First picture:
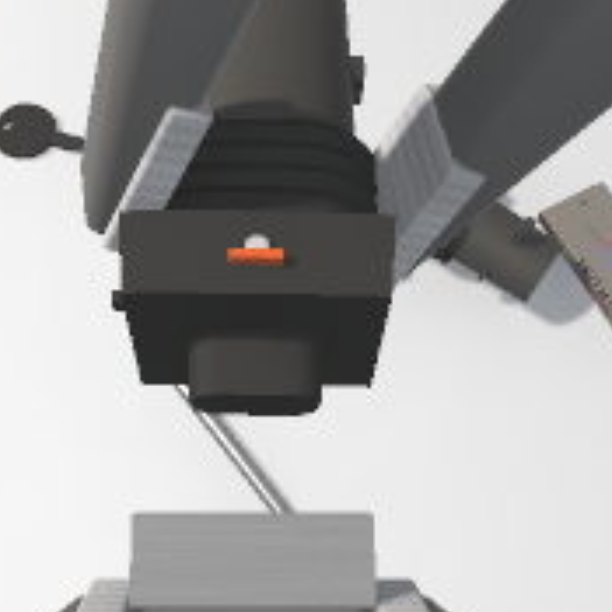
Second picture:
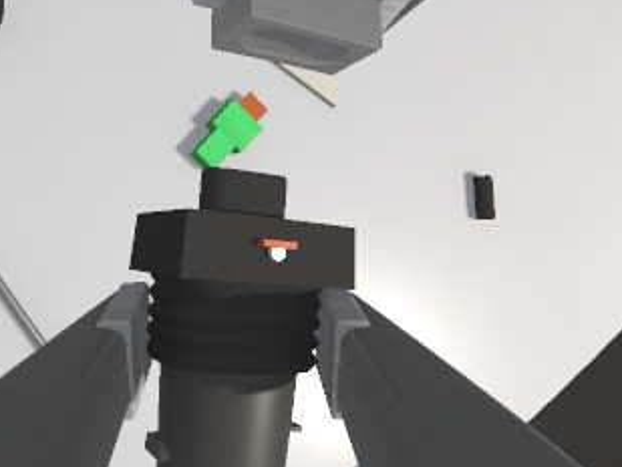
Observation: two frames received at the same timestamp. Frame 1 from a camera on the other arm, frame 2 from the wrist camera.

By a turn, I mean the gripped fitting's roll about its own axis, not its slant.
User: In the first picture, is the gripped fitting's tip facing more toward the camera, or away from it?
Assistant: Toward

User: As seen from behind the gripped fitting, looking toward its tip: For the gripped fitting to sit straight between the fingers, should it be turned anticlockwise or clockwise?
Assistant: Anticlockwise
